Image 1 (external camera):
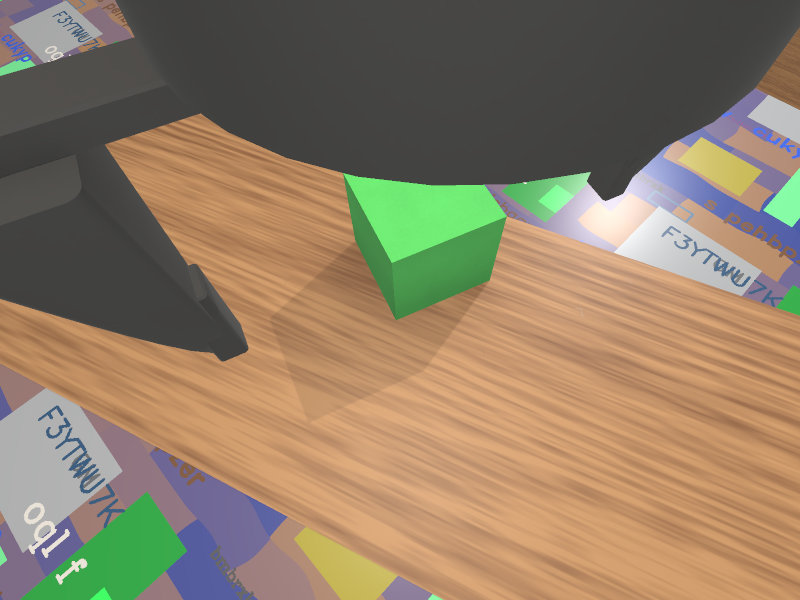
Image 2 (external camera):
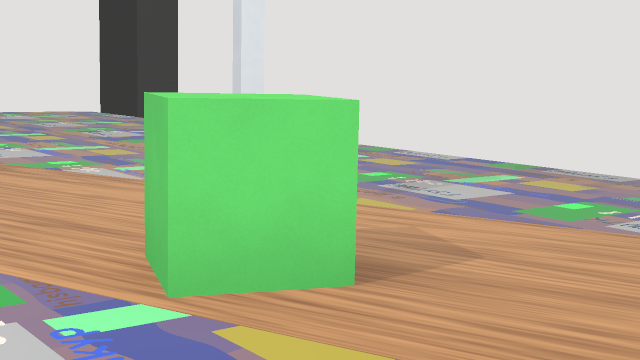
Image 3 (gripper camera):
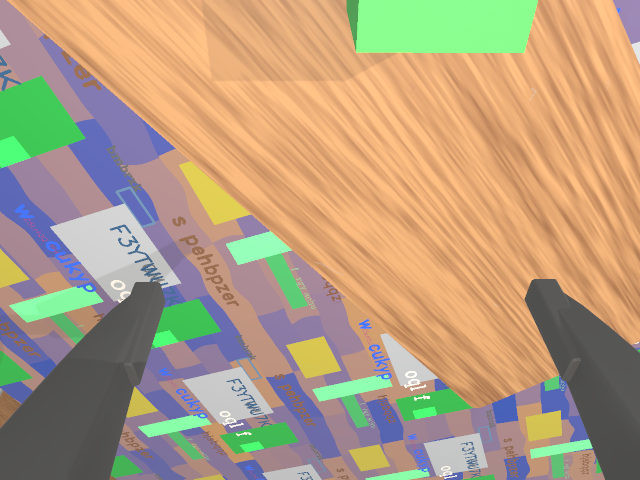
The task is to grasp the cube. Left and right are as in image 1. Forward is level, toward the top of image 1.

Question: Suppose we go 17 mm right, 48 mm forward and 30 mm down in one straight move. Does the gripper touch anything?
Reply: No.
